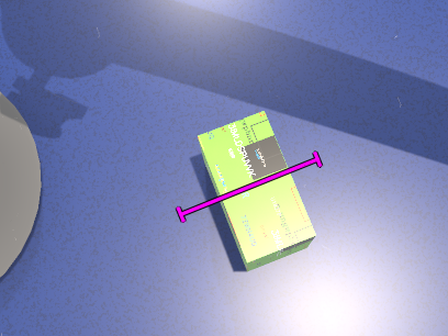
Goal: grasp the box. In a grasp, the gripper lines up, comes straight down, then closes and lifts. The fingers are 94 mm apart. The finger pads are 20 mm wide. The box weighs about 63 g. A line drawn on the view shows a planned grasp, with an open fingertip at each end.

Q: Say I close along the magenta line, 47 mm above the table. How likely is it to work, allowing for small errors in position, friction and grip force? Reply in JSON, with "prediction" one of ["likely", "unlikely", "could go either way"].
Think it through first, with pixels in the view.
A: Open fingertips: (180, 214) and (317, 159)
Way in: clear.
The fingers overlap it by 22 mm from their tips.
Width at the pads: 43 mm
Once gripped, the pads press on it head-on.
Weight: about 63 g
Center of mass: (255, 195), 4 mm horizontally from the middle of where it's gripped
The pads can hold that.
Answer: {"prediction": "likely"}
